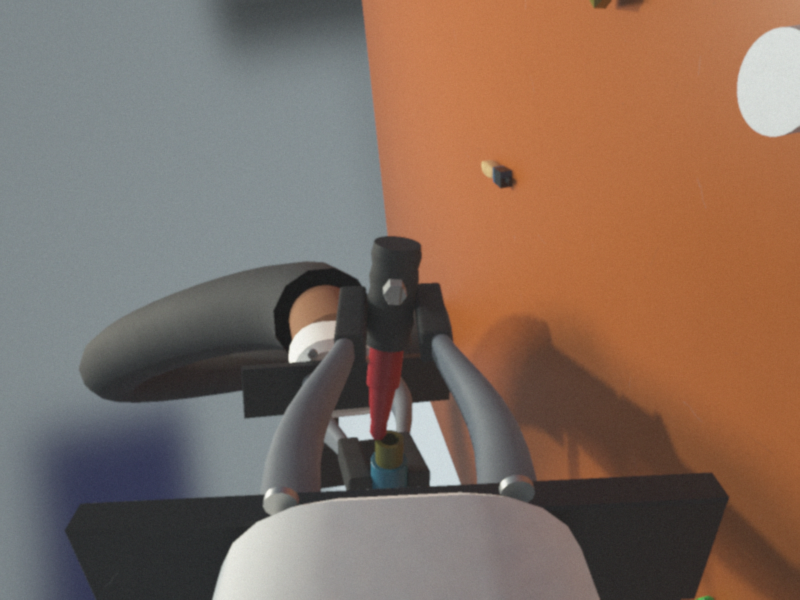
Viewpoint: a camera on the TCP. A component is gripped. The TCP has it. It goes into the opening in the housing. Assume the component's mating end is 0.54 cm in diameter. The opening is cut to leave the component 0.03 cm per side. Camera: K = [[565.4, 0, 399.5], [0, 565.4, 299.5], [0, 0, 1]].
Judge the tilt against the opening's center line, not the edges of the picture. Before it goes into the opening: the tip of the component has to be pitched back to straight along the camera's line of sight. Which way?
Away from the lens
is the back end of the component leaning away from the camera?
yes
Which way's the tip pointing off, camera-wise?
Toward the camera.
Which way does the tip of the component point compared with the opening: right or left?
Left
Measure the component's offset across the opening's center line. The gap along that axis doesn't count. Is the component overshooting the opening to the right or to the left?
left
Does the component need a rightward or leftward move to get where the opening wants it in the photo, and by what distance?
Rightward, 3.8 mm
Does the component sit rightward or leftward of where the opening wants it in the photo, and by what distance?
Leftward, 3.8 mm
